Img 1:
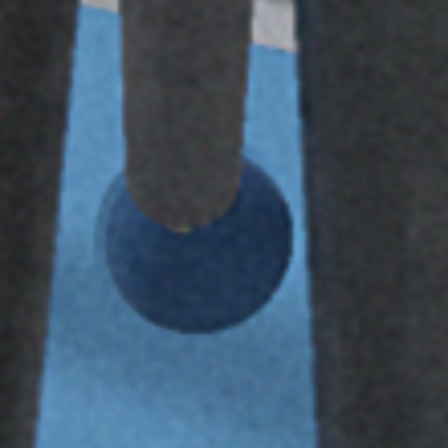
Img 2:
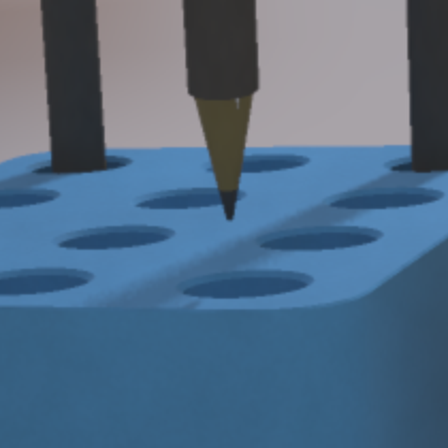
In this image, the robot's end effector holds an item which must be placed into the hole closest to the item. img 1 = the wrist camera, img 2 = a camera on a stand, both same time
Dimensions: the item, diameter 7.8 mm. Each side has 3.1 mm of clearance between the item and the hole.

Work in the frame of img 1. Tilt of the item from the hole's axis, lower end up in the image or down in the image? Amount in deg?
Down, 1 degree
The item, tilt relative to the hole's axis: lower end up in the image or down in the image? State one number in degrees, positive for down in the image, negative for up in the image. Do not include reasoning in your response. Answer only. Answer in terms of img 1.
1
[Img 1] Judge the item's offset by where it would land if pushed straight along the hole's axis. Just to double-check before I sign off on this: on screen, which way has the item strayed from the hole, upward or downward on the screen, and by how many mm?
Downward, 1 mm
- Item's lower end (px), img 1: (181, 229)
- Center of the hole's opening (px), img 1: (197, 236)
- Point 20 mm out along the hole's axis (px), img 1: (149, 164)
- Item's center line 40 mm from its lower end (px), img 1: (185, 56)
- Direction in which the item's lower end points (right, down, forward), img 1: [0.02, 0.41, 0.91]
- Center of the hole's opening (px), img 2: (244, 283)
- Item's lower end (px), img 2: (229, 219)
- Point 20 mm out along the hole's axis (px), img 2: (235, 103)
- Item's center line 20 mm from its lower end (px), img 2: (221, 43)
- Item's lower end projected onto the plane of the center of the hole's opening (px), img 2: (233, 284)
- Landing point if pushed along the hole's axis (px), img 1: (198, 254)
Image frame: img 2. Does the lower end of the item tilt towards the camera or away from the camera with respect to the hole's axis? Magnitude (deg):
Away, 10 degrees
